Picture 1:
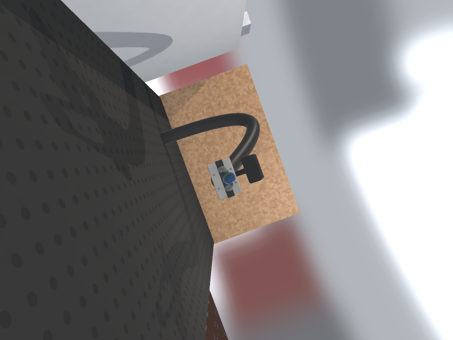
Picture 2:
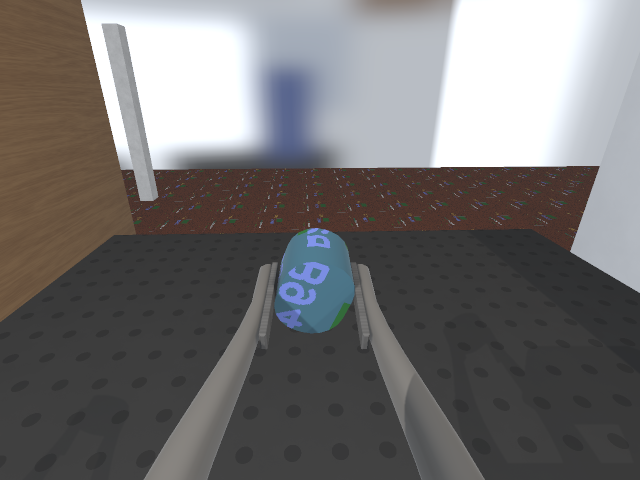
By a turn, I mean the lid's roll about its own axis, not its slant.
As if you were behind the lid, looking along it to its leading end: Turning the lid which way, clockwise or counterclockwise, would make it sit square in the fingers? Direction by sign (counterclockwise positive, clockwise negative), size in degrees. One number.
+21.2
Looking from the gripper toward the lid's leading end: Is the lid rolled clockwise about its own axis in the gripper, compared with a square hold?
Yes
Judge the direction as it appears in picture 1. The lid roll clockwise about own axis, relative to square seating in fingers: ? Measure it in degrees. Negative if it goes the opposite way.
-21.2
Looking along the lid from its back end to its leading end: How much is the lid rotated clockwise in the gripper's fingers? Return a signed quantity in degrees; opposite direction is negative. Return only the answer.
+21.2
